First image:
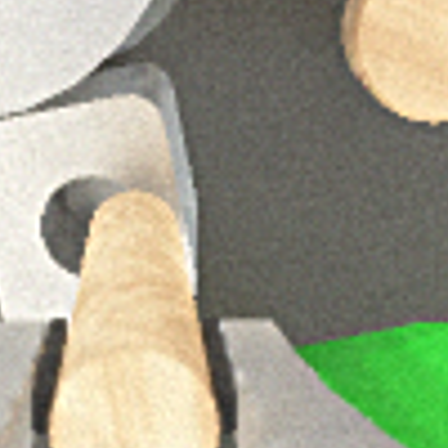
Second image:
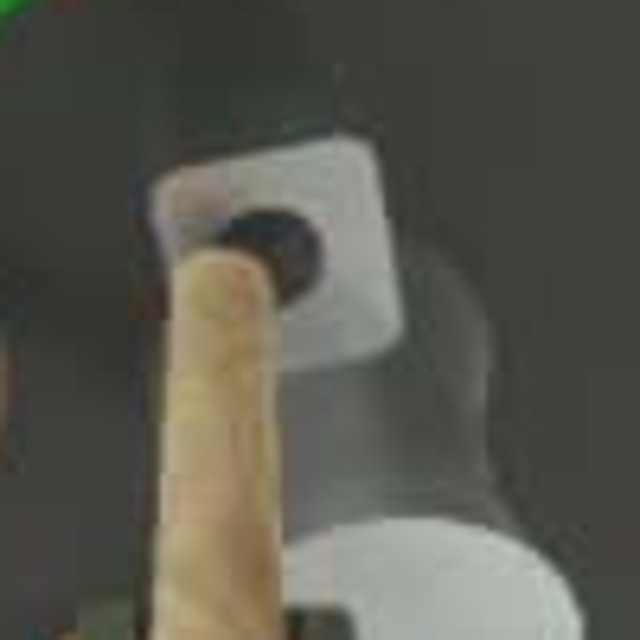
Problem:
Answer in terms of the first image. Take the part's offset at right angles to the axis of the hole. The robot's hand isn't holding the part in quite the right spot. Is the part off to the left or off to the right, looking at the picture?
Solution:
It's off to the right.

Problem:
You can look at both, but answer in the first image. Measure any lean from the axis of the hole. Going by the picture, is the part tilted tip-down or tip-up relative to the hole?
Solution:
tip-down

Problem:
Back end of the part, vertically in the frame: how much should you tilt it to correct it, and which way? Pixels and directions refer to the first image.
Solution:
4°, down

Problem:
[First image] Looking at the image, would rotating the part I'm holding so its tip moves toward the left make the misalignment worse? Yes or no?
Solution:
Yes
